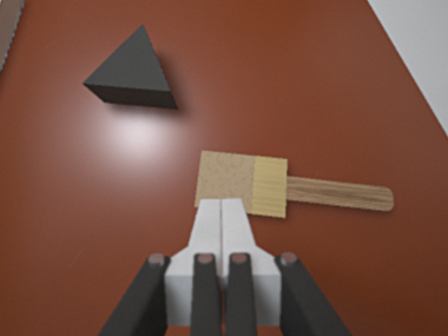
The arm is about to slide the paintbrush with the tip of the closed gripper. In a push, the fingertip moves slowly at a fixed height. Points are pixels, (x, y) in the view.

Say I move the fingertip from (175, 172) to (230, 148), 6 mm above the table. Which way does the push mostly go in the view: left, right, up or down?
right

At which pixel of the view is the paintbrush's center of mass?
(275, 187)

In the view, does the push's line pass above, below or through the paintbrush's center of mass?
Above it

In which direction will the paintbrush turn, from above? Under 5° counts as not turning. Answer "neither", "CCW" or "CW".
CW
